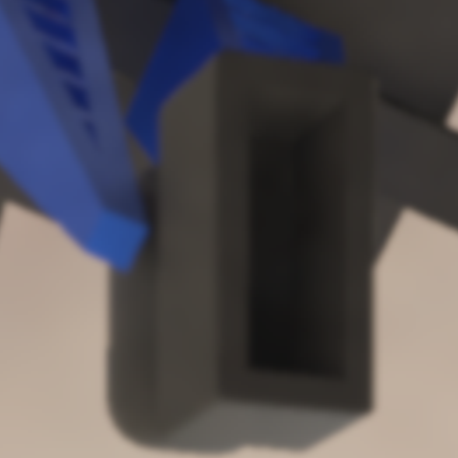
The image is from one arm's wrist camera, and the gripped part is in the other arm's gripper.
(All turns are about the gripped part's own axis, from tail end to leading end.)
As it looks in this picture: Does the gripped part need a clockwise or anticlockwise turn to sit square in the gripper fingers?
clockwise
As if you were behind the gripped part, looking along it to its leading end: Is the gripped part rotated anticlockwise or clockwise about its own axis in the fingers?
clockwise
